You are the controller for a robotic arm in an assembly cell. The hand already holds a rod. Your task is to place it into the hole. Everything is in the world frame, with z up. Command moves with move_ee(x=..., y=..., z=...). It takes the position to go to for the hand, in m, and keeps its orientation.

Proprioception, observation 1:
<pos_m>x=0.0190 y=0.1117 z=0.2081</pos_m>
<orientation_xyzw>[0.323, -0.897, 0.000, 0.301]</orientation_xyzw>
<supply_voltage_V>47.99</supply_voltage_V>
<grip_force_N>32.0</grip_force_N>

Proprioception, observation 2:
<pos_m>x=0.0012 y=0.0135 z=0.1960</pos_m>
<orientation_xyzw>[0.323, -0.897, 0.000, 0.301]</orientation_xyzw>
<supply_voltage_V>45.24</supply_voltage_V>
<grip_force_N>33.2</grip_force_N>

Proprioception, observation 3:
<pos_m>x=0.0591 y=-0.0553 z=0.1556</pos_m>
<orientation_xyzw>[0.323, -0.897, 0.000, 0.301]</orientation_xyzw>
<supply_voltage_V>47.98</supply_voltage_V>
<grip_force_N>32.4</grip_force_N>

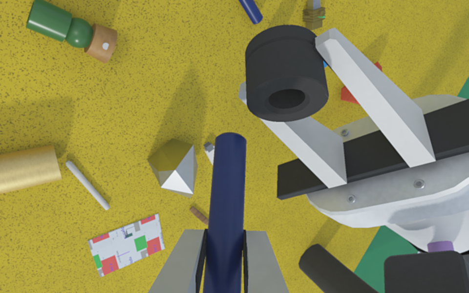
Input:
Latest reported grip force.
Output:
32.4 N

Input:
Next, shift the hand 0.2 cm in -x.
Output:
move_ee(x=0.0571, y=-0.0553, z=0.1556)

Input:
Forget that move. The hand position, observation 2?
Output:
x=0.0012 y=0.0135 z=0.1960
